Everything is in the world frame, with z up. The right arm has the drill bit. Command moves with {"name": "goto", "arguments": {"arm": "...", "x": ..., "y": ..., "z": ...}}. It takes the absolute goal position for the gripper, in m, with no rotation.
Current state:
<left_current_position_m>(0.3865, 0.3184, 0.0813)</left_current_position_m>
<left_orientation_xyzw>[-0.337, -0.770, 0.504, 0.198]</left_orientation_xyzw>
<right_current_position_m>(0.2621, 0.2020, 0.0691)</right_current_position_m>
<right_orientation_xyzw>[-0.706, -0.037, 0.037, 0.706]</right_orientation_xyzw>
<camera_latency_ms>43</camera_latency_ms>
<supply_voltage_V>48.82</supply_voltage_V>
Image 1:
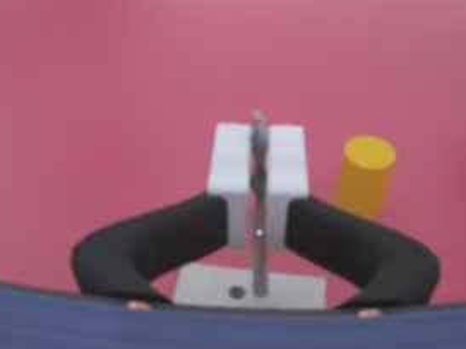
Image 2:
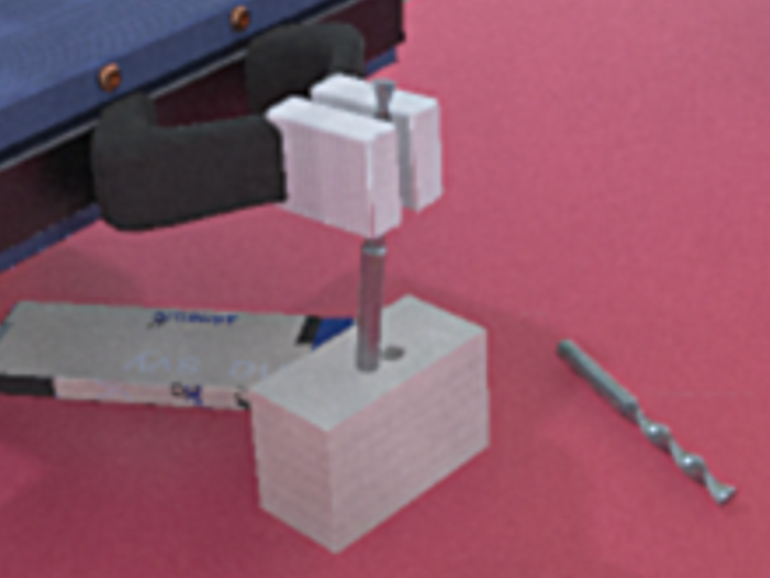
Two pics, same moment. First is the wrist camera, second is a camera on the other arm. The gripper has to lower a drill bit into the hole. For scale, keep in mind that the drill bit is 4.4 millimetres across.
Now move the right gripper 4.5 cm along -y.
{"name": "goto", "arguments": {"arm": "right", "x": 0.2621, "y": 0.1570, "z": 0.0691}}
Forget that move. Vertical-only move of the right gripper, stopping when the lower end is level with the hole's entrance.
{"name": "goto", "arguments": {"arm": "right", "x": 0.2621, "y": 0.2020, "z": 0.0688}}
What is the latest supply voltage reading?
48.82 V
